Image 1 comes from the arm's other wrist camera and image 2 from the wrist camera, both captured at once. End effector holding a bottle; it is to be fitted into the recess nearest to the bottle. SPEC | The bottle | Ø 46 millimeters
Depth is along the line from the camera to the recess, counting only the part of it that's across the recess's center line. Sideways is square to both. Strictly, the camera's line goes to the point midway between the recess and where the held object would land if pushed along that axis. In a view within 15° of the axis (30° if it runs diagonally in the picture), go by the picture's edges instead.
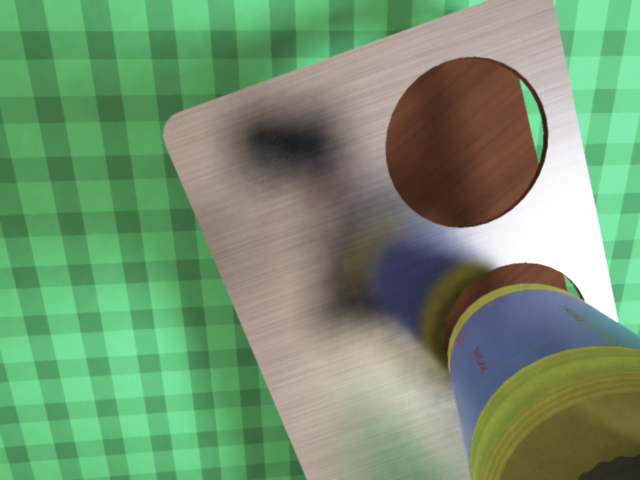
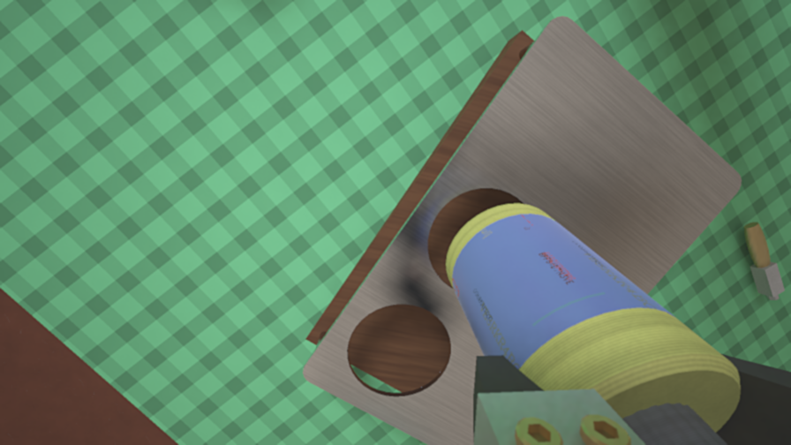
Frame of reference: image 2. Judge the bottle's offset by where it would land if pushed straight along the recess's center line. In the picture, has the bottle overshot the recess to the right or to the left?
It has overshot to the right.
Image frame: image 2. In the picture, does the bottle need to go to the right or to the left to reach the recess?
It needs to go to the left.
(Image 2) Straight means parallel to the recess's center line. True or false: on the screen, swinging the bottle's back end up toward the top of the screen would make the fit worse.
False
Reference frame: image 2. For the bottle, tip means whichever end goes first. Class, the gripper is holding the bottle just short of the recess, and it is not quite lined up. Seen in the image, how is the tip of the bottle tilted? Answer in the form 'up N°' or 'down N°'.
up 15.7°
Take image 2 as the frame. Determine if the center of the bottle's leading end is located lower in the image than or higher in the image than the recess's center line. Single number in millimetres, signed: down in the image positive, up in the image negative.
1
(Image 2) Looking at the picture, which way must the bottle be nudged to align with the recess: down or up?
Up
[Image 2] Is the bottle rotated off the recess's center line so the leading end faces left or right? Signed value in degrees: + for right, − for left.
-4.6
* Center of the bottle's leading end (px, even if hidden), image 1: (526, 357)
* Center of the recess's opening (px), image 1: (517, 334)
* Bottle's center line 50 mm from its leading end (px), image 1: (591, 451)
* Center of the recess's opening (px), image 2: (482, 243)
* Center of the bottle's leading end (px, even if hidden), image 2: (499, 253)
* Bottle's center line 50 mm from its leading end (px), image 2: (580, 358)
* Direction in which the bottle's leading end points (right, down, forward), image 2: [-0.14, -0.47, 0.87]
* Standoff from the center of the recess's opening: 11 mm
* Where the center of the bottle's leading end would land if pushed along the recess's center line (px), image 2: (490, 245)
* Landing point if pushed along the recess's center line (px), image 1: (508, 341)
